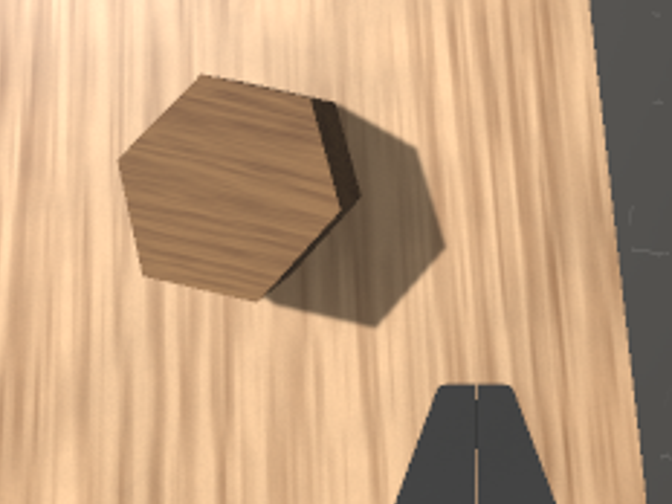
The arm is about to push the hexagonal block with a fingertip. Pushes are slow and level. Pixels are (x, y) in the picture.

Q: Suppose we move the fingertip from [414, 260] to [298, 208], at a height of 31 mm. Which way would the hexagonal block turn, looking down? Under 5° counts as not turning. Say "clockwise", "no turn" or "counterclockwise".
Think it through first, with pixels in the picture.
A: In the picture, it goes mostly left.
The center of mass is at [249, 179]. Projected to the push's height, it's at [238, 182].
The push's line passes through the center of mass.
Pushing left, through the center of mass, slides it with almost no turn.
Answer: no turn
